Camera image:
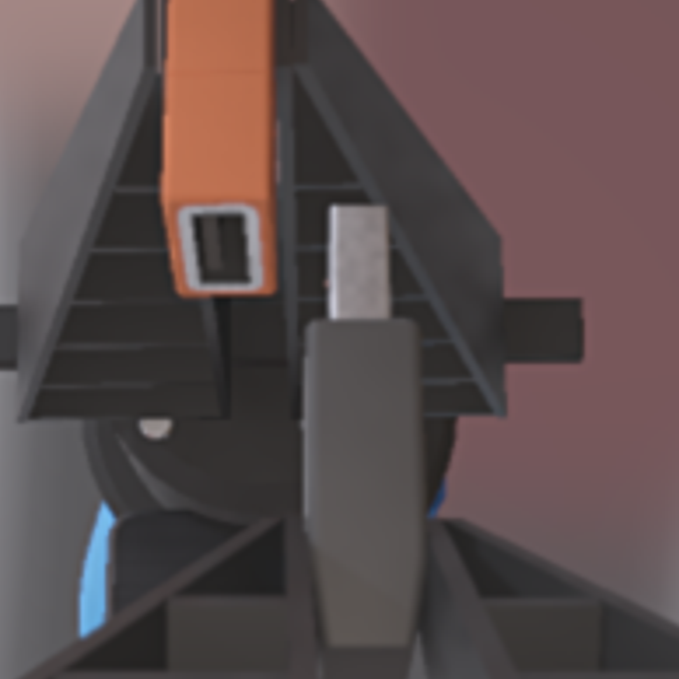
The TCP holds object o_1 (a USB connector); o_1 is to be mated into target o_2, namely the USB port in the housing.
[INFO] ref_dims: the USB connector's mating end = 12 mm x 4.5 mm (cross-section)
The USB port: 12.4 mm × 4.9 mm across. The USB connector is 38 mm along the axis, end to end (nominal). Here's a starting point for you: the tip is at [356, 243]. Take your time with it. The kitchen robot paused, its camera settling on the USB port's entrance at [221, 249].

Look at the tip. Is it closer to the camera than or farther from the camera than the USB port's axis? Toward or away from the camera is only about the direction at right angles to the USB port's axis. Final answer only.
Closer

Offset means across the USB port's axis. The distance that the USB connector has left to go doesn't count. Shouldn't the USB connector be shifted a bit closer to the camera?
No

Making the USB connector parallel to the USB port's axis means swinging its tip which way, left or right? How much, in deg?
0.0°

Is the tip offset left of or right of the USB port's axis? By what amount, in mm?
11.7 mm right

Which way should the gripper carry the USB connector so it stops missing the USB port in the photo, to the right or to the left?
It should carry it to the left.

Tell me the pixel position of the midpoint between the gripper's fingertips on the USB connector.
[361, 570]

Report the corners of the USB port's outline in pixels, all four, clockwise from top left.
[189, 212], [245, 211], [251, 284], [199, 285]

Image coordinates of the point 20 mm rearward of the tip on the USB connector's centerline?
[360, 460]

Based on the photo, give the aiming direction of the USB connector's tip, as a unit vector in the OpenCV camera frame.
[0.00, -0.91, 0.41]

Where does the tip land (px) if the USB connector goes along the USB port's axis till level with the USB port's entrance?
[355, 182]
